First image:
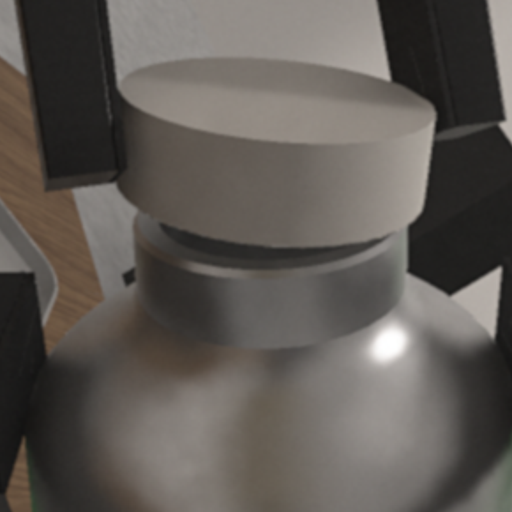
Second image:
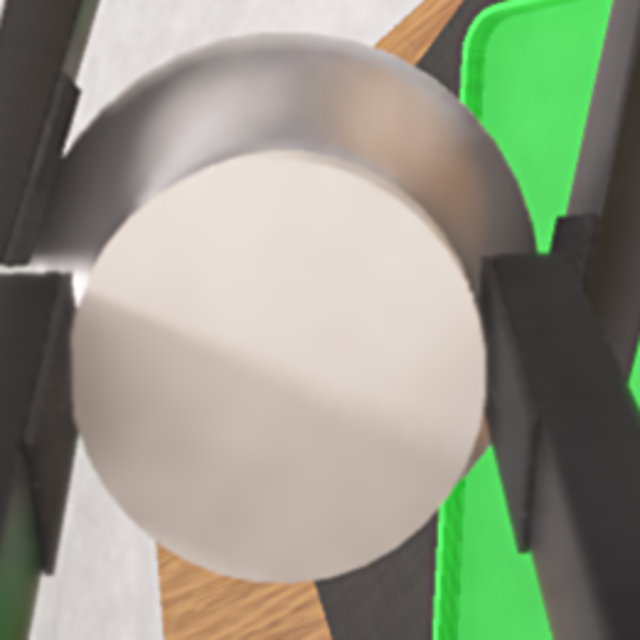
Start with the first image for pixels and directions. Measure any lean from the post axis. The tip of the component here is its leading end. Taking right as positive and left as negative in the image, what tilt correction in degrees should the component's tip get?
6°
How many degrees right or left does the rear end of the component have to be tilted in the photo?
6° left.
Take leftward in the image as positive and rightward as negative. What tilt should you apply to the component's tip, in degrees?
-6°
